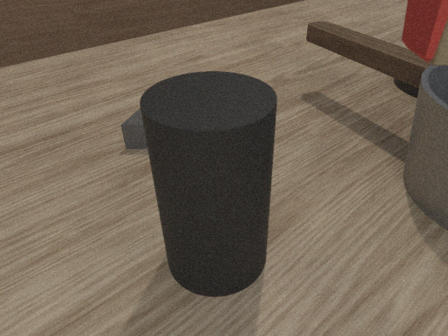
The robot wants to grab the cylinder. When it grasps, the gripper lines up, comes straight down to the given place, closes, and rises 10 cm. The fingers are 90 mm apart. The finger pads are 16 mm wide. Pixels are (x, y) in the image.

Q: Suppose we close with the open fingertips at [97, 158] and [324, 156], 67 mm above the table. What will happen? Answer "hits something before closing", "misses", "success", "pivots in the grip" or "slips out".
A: success
